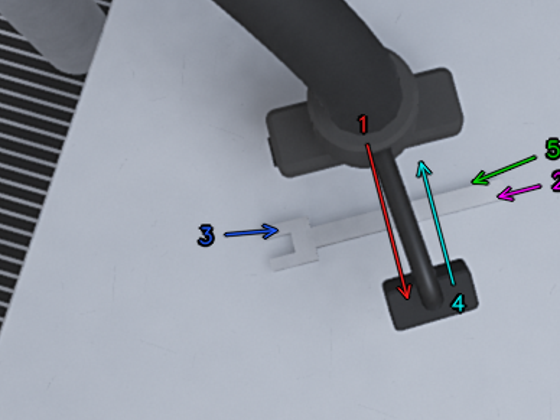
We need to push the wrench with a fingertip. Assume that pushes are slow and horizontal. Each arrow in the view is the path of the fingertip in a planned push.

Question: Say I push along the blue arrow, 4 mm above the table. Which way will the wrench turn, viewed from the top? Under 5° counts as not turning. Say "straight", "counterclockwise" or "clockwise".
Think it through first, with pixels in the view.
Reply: The push goes from (225, 234) to (275, 230).
In the view, it goes mostly right.
The center of mass is at (375, 222).
The push's line passes through the center of mass.
Pushing right, through the center of mass, slides it with almost no turn.
Answer: straight
